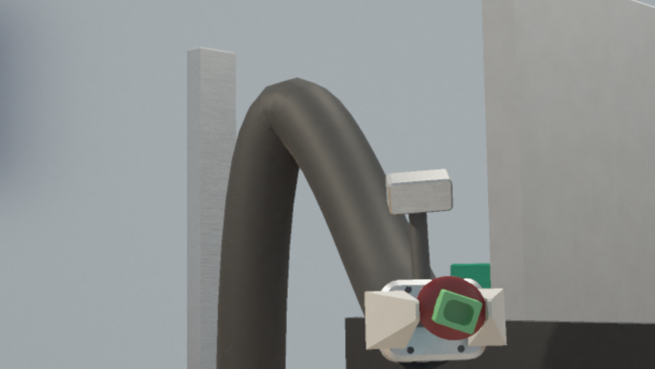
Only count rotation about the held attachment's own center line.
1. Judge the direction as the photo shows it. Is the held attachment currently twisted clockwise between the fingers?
Yes
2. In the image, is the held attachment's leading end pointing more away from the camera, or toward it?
Toward
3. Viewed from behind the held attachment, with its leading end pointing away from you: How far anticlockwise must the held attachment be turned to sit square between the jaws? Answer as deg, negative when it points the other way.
-19
